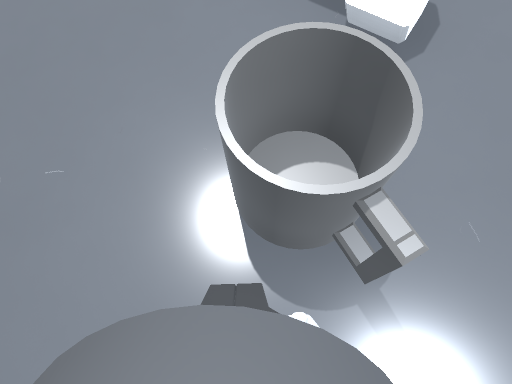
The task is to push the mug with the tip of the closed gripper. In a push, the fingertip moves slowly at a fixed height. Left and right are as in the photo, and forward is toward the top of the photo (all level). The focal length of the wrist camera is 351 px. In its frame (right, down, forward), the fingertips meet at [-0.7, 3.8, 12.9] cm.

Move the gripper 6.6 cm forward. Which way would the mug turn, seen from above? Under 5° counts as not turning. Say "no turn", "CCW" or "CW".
CW

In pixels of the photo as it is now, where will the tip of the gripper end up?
[238, 139]

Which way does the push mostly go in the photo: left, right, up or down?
up

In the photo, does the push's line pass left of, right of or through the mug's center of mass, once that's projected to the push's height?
Left of it

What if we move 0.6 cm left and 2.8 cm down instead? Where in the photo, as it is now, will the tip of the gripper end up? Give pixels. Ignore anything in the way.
[228, 302]

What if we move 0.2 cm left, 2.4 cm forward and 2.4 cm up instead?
[226, 214]
